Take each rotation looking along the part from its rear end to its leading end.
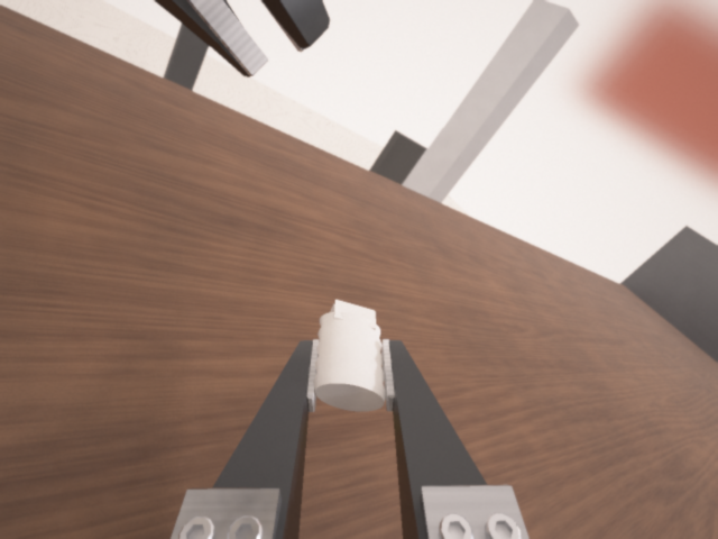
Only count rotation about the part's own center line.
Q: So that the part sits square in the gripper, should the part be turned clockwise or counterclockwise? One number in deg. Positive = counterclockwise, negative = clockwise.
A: +20
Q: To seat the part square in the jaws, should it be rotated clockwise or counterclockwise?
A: counterclockwise
